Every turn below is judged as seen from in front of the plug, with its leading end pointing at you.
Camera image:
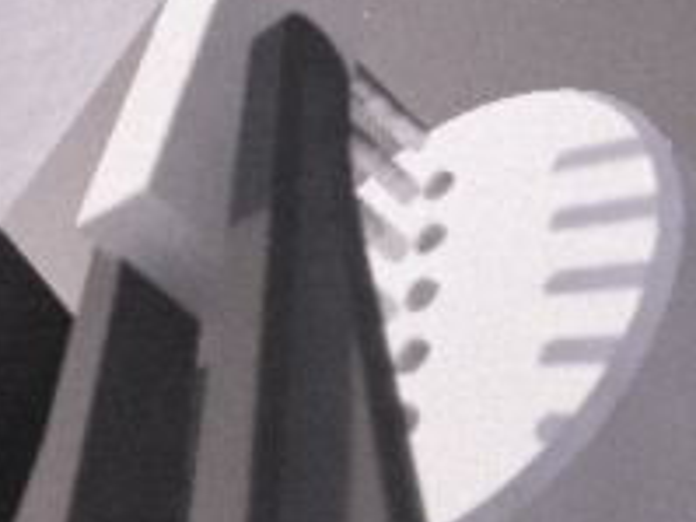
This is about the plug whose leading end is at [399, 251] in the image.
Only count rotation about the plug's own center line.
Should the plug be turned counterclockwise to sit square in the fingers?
No
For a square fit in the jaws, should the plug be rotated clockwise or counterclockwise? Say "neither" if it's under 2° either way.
Clockwise
